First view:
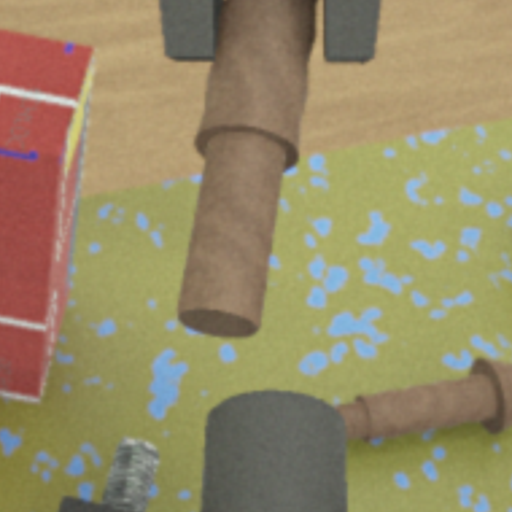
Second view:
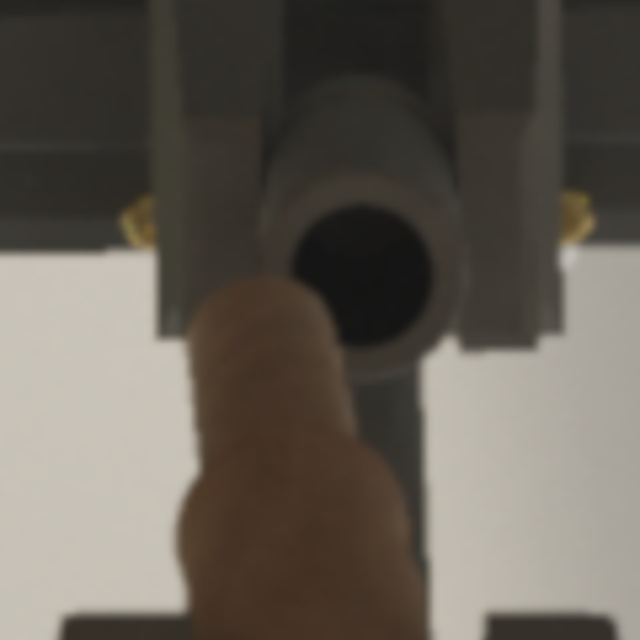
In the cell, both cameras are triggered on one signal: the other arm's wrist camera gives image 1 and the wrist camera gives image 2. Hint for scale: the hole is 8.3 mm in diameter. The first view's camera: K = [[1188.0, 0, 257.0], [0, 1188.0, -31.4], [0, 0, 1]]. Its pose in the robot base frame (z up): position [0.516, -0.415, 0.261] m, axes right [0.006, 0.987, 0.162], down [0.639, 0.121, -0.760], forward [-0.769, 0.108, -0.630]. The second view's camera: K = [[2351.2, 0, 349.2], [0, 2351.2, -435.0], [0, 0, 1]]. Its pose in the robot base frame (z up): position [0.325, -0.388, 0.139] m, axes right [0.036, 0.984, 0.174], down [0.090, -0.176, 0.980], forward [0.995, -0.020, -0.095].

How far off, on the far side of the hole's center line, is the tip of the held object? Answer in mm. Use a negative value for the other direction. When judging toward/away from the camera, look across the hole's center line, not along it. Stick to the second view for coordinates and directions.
1.2
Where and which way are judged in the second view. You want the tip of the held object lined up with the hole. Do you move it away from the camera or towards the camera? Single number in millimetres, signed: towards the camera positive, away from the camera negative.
1.2
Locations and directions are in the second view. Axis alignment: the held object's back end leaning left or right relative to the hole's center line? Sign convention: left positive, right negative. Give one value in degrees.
-7
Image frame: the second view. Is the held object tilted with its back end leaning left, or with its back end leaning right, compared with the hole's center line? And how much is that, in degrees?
7° right
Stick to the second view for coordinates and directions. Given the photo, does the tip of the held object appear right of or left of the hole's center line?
Left
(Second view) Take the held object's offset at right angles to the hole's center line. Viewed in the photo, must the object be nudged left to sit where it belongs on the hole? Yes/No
No
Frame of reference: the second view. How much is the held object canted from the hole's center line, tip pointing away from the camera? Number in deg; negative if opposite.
-10
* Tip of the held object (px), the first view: [217, 324]
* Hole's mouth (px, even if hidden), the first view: [275, 420]
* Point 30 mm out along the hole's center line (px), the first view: [281, 143]
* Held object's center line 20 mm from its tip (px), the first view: [249, 131]
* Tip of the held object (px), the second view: [259, 342]
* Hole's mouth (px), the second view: [361, 276]
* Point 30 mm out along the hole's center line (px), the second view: [367, 477]
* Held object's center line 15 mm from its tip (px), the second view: [285, 498]
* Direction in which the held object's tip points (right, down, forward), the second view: [-0.12, -0.17, 0.98]
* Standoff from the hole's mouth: 8.5 mm
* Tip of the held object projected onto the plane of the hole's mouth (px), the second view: [264, 293]
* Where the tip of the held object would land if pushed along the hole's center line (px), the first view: [212, 413]
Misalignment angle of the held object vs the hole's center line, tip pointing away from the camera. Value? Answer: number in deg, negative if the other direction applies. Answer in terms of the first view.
10
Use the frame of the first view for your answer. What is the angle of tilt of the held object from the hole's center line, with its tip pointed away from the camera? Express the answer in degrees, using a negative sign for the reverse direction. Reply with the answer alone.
10
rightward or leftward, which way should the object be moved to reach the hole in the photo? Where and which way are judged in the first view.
rightward
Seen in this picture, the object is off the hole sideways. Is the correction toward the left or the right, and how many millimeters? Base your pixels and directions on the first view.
Toward the right, 5.5 mm
